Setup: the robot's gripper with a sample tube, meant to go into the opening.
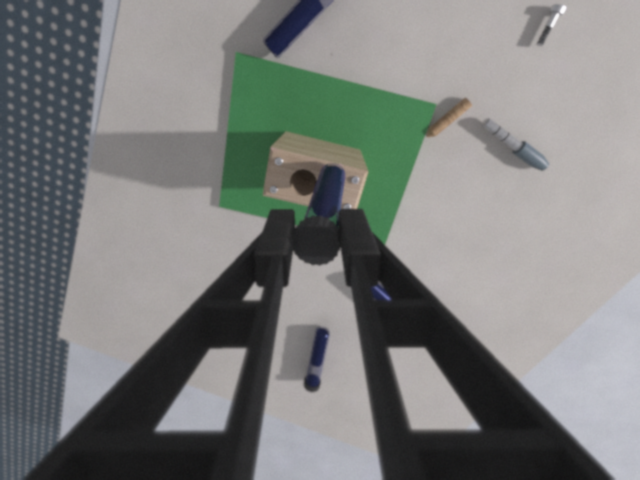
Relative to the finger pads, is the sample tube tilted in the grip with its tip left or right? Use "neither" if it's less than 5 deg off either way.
right

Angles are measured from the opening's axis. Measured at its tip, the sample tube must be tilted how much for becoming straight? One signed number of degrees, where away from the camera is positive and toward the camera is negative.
+6°

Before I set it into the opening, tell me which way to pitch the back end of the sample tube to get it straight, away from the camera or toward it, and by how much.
Toward the camera by 6°

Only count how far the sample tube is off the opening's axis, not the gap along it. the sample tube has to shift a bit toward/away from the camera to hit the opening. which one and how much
away, 7.5 mm

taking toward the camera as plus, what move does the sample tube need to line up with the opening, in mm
-7.5 mm
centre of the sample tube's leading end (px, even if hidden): (332, 174)
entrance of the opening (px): (303, 182)
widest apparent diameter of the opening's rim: 28 px
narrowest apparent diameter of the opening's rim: 26 px
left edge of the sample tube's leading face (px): (321, 172)
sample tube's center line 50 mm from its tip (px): (321, 220)
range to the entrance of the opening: 17.3 cm
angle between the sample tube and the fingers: 10 deg
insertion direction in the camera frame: [0.05, -0.43, 0.90]
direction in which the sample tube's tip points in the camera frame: [0.13, -0.51, 0.85]
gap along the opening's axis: 2.3 mm
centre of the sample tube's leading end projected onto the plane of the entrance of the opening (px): (332, 173)
